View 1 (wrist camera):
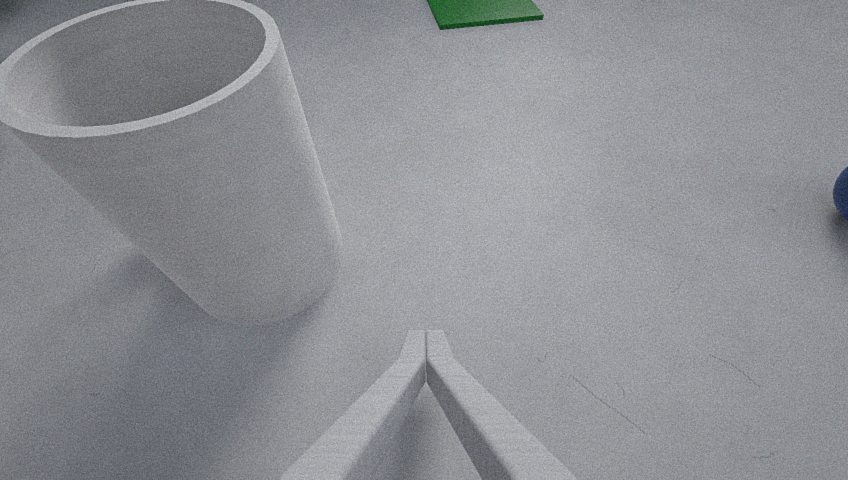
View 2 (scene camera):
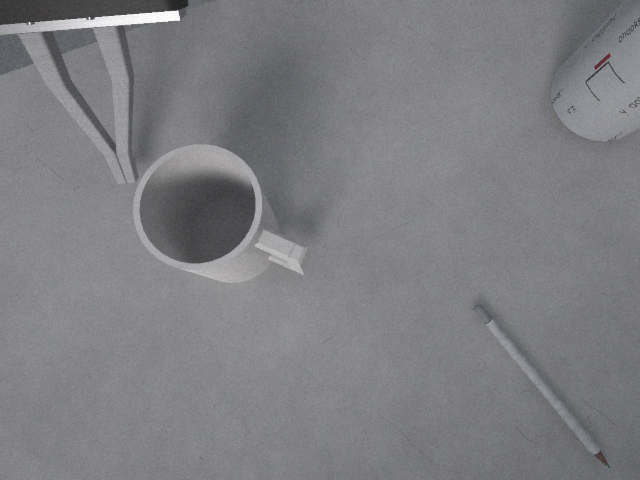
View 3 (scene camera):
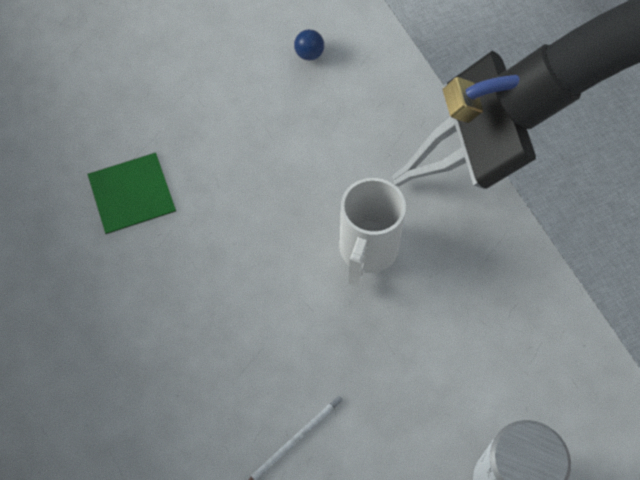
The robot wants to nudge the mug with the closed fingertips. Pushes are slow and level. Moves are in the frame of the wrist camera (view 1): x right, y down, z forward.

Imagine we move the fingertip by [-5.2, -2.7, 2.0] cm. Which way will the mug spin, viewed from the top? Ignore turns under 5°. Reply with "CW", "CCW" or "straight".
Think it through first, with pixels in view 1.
The push goes from [425, 341] to [301, 265].
In view 1, it goes mostly left.
The center of mass is at [218, 187]. Projected to the push's height, it's at [247, 234].
The push's line passes through the center of mass.
Pushing left, through the center of mass, slides it with almost no turn.
Answer: straight

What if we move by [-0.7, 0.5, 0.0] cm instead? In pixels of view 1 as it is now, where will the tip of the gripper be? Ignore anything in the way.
[406, 354]

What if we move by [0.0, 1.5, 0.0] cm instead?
[425, 382]

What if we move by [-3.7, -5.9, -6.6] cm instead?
[237, 130]
